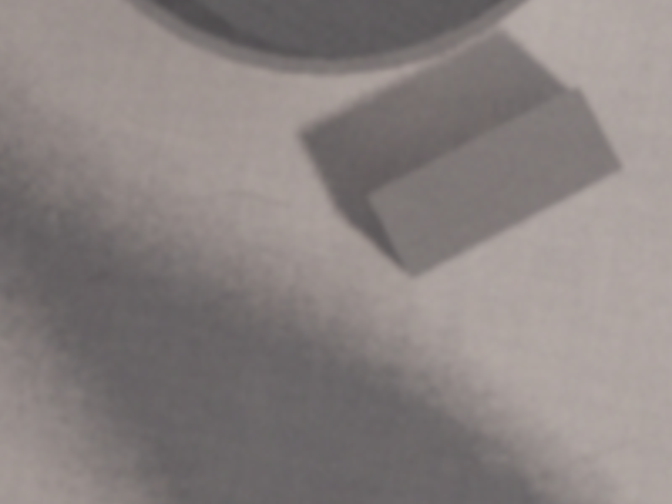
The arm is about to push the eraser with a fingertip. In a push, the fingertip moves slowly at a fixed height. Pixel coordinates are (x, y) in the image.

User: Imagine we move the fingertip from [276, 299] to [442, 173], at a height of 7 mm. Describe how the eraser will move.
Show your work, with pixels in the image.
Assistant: In the image, it goes mostly right.
The center of mass is at [495, 184].
The push's line passes above the center of mass.
Pushing right, above the center of mass, turns it clockwise.
Answer: It slides, and turns clockwise by about 20° (seen from above).
